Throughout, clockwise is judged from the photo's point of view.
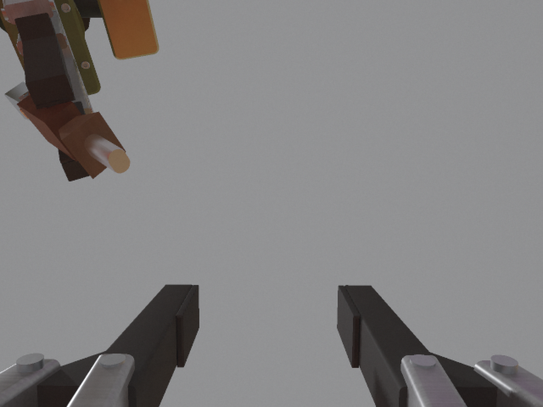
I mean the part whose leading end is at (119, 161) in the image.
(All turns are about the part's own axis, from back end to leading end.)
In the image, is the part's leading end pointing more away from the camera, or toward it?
toward
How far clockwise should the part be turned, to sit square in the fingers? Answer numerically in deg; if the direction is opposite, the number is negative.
14.5
